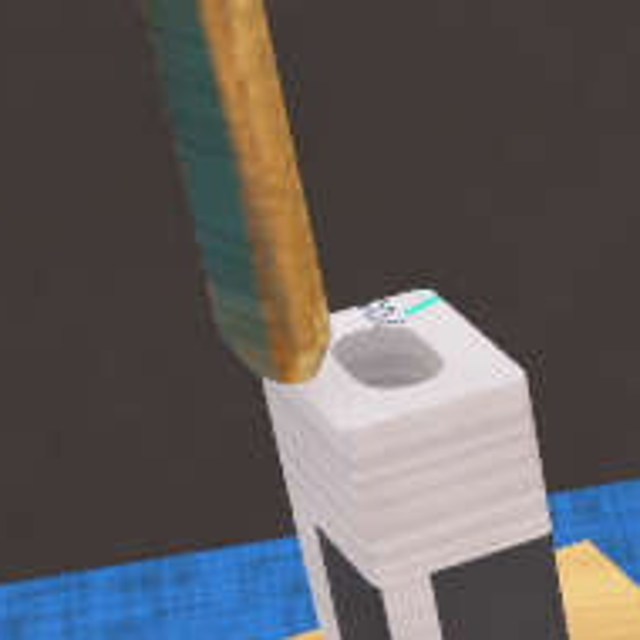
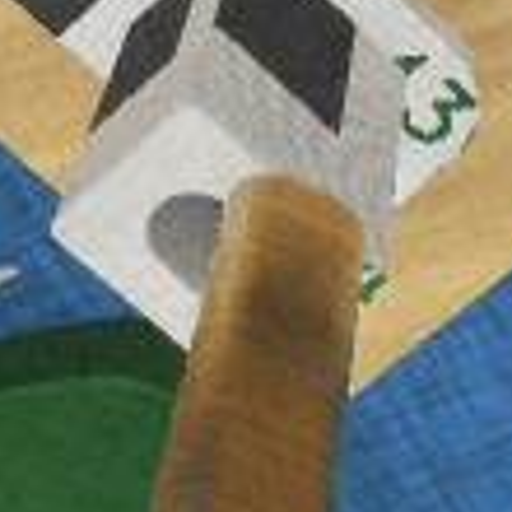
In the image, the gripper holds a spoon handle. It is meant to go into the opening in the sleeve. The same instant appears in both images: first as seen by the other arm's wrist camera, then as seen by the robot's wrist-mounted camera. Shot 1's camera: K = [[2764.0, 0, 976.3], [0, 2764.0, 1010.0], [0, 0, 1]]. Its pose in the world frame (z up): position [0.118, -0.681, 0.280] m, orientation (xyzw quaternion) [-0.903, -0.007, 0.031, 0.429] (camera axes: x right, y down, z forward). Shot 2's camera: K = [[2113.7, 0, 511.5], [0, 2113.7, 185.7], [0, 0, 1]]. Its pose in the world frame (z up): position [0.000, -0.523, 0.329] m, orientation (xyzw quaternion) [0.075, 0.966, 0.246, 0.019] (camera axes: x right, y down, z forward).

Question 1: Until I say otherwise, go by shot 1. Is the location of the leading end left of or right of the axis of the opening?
Left
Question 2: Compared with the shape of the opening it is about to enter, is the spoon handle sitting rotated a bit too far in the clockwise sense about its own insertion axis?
No
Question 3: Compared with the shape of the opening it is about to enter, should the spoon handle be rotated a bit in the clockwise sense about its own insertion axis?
Yes
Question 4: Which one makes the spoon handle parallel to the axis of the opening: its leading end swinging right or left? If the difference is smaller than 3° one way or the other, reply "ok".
ok
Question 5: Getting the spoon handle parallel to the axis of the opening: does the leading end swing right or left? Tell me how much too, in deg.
0°
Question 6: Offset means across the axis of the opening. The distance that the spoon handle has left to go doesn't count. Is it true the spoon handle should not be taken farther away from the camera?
No
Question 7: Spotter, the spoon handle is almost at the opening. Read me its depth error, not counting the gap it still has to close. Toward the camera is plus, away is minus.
+2.4 mm
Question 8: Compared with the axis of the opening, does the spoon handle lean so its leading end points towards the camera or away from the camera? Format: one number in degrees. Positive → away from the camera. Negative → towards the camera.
0
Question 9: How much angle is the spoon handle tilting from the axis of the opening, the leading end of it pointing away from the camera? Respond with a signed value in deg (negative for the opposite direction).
0
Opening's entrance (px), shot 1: (387, 356)
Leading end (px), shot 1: (283, 370)
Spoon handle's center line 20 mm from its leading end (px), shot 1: (239, 173)
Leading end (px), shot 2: (300, 201)
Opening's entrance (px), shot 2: (219, 257)
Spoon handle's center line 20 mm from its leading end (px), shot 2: (278, 318)
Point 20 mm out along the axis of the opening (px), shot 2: (190, 376)
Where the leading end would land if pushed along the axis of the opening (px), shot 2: (301, 193)
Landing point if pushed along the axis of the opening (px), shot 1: (286, 383)
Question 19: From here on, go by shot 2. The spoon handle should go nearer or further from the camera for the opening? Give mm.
Further, 8.4 mm.
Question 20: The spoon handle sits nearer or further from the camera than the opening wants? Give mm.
Nearer, 8.4 mm.
